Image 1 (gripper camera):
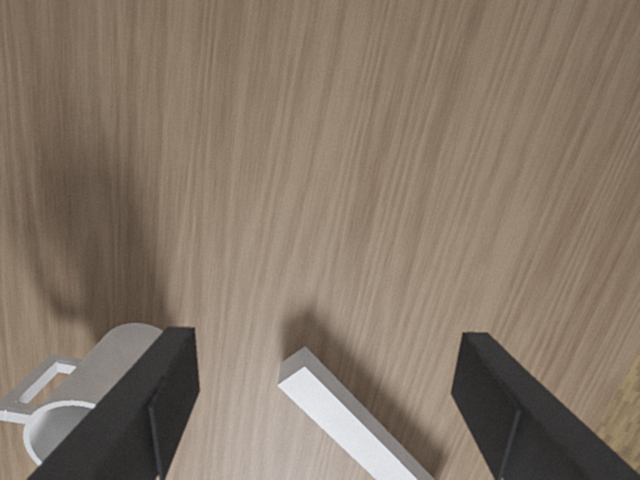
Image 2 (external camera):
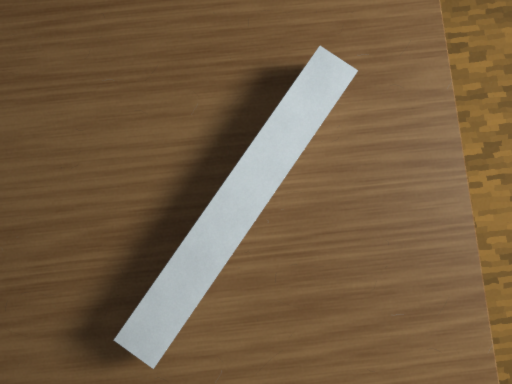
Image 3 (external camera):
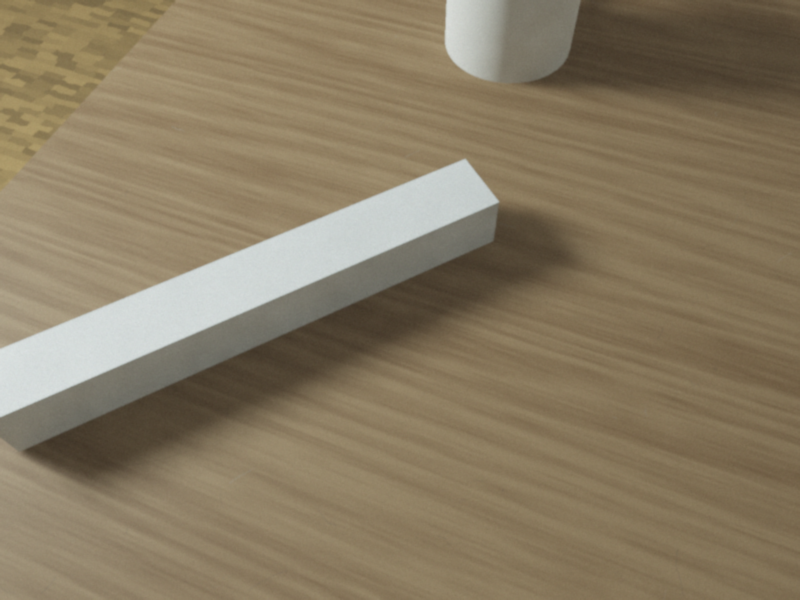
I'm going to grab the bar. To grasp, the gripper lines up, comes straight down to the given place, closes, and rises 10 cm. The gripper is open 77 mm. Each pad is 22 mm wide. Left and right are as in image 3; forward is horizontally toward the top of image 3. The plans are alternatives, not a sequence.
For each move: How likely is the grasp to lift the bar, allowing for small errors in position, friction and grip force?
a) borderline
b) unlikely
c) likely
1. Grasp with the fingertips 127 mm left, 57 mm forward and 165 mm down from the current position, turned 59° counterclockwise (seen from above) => a
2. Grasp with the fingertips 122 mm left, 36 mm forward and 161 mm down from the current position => b
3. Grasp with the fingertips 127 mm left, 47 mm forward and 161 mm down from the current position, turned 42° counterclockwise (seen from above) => c
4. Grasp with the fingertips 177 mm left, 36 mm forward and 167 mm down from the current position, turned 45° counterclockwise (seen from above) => c
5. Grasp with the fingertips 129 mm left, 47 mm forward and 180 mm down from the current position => b
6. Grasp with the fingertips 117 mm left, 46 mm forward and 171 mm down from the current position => b
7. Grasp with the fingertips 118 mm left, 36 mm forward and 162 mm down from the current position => b
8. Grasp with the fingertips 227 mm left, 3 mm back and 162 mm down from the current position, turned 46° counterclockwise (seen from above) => c
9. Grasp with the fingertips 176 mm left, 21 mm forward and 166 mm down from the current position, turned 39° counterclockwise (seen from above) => c
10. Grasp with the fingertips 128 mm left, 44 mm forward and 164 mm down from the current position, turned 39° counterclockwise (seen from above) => c
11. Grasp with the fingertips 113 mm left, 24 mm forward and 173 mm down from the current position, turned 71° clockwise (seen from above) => b
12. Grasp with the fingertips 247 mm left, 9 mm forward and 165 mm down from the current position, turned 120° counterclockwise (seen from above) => b
